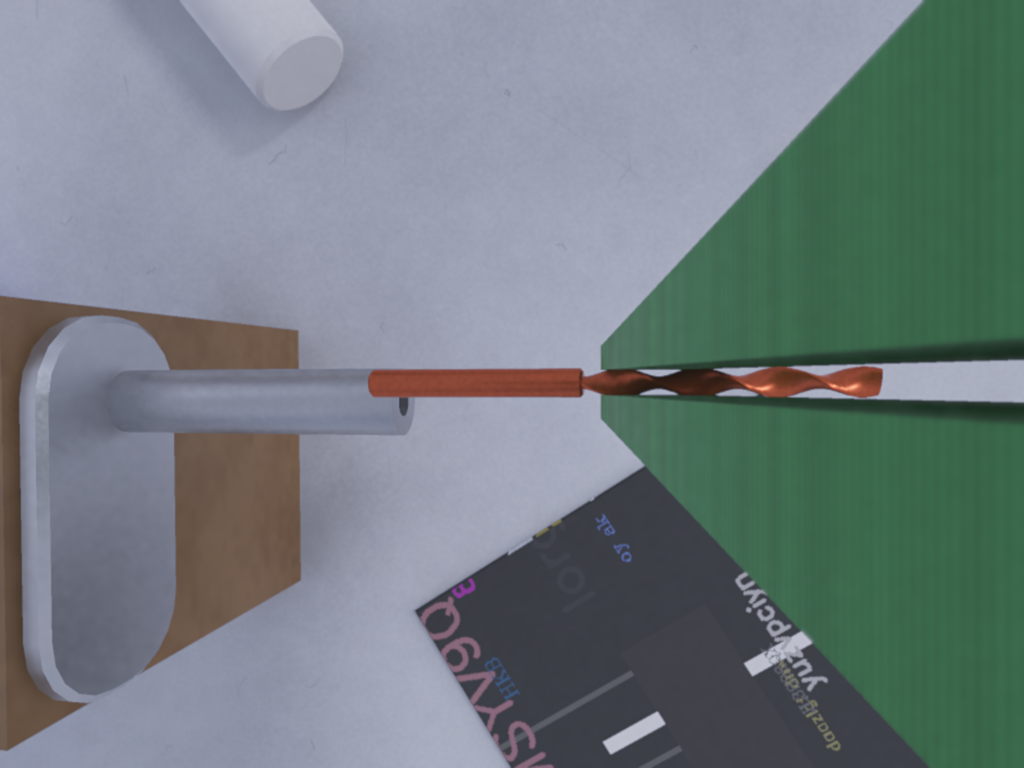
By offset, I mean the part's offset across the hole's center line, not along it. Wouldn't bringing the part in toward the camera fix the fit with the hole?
No
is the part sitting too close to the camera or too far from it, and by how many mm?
too close to the camera, 14.5 mm
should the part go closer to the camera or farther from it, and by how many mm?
farther from the camera, 14.5 mm
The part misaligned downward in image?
No
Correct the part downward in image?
Yes
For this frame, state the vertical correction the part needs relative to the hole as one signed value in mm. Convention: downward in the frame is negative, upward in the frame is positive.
-2.3 mm
